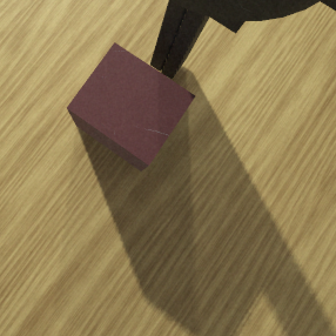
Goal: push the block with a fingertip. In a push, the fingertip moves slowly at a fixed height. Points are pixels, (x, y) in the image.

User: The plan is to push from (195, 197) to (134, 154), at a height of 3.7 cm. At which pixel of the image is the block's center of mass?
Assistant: (129, 112)

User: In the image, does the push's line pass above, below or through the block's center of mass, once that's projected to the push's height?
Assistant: Below it

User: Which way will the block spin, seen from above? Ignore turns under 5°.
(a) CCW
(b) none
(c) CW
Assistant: c
